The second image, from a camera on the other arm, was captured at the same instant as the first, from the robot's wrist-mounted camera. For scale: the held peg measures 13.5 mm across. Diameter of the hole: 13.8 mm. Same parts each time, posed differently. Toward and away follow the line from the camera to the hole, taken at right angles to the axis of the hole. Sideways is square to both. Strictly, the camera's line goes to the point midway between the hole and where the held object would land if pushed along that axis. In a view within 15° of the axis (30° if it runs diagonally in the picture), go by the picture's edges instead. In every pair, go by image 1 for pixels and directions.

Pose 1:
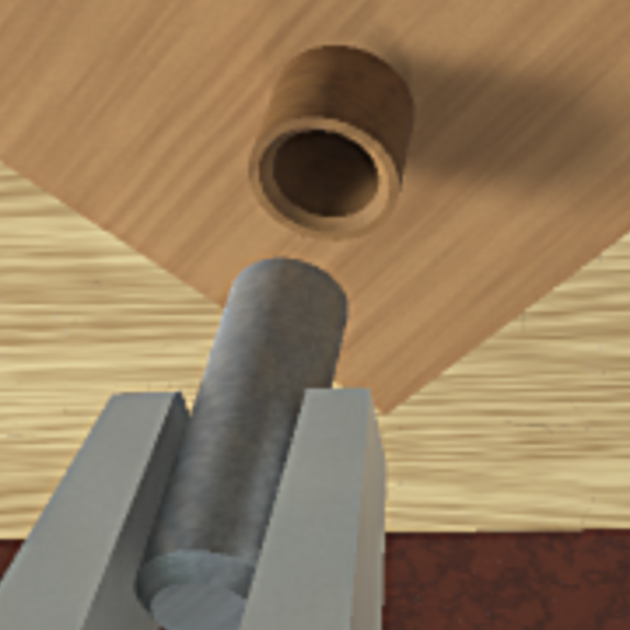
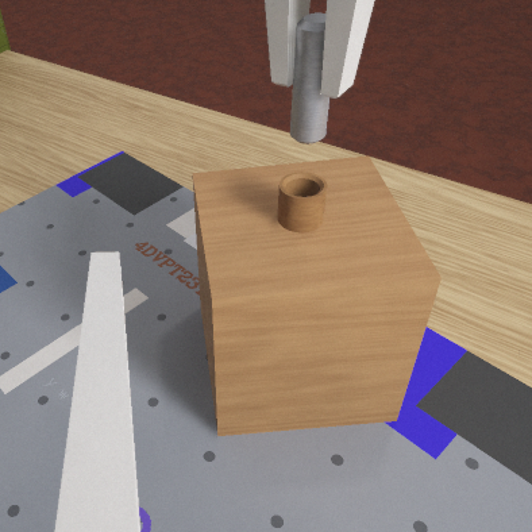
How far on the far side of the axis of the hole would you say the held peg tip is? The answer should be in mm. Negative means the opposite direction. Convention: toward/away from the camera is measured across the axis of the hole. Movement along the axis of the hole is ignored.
0.1

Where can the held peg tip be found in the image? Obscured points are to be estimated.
[293, 292]

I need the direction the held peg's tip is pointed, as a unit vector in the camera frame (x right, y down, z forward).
[0.00, -0.69, 0.73]

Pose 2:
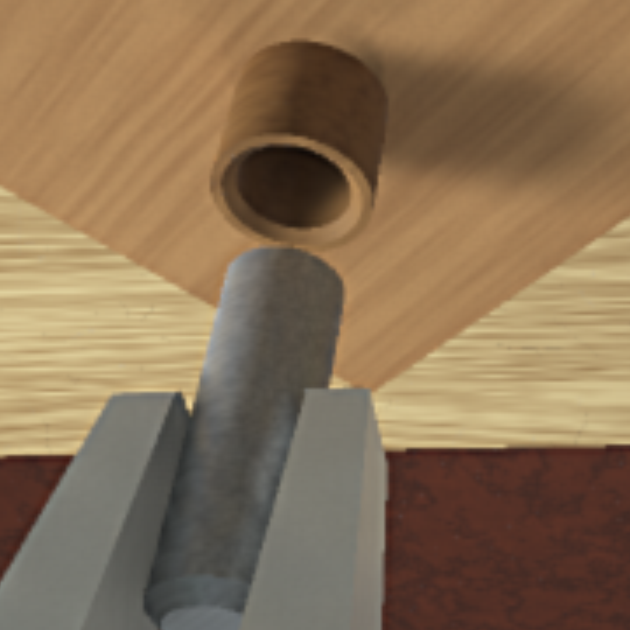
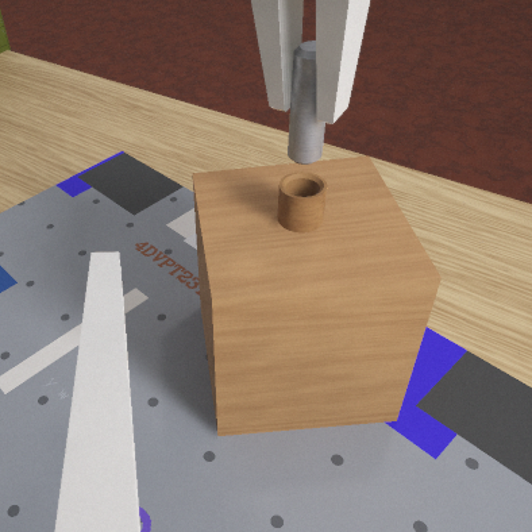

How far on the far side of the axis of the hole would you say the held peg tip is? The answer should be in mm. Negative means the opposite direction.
0.8

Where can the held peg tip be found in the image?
[288, 274]

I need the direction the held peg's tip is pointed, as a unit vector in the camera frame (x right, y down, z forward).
[-0.01, -0.77, 0.64]

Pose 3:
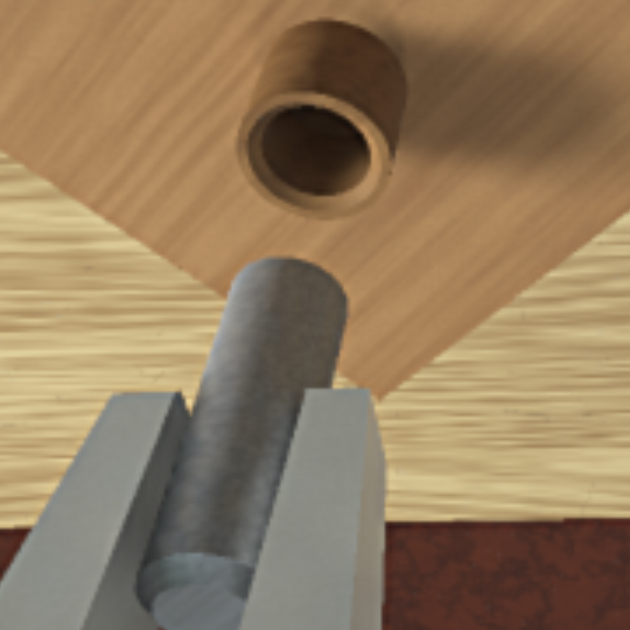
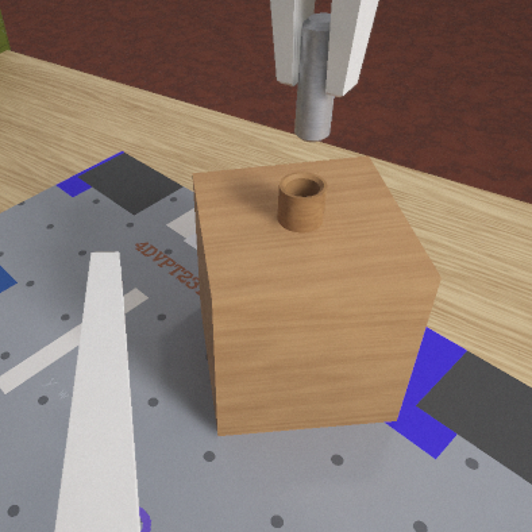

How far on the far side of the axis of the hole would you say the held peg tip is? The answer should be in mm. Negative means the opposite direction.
3.8

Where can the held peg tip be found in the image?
[293, 290]

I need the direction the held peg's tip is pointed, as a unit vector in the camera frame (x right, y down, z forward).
[0.00, -0.70, 0.72]
